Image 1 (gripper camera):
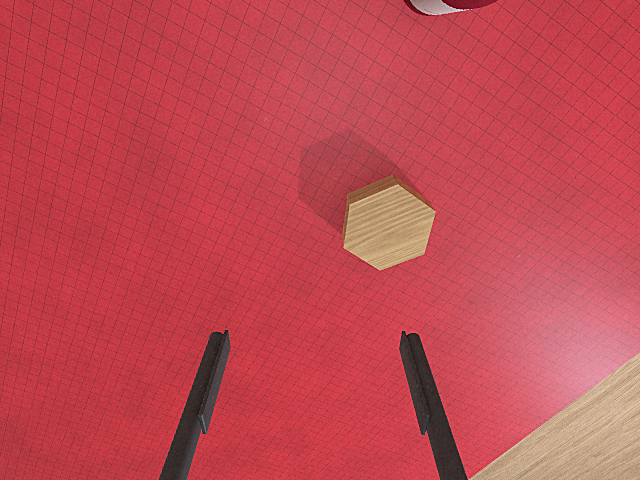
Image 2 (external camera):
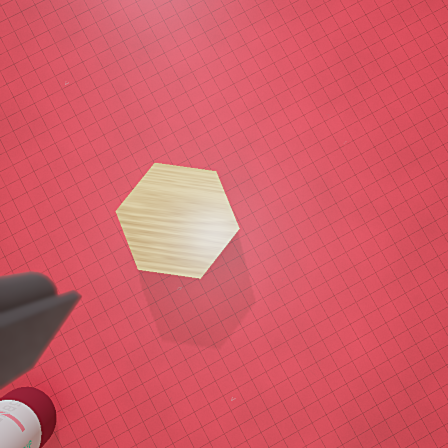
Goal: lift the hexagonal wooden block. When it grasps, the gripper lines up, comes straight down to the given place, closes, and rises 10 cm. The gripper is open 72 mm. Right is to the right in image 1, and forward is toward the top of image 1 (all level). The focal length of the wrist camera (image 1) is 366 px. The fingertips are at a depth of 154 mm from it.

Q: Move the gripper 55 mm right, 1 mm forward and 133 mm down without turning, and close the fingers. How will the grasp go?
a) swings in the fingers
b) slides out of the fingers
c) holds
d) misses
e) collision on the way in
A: c

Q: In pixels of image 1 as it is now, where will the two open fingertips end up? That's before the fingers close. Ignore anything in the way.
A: (342, 207) and (439, 207)

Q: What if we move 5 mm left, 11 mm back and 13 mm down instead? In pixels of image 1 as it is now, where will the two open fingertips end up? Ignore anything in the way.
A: (228, 336) and (381, 337)

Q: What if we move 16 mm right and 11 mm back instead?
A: (268, 356) and (433, 357)

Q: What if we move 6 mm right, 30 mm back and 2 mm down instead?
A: (250, 383) and (404, 383)

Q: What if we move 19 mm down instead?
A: (238, 308) and (392, 309)

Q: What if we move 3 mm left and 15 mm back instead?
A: (226, 363) and (389, 364)

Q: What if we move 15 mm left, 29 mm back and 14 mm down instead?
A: (212, 361) and (358, 362)

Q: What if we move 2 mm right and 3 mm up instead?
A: (234, 343) and (407, 344)

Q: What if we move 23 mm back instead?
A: (235, 375) and (394, 376)
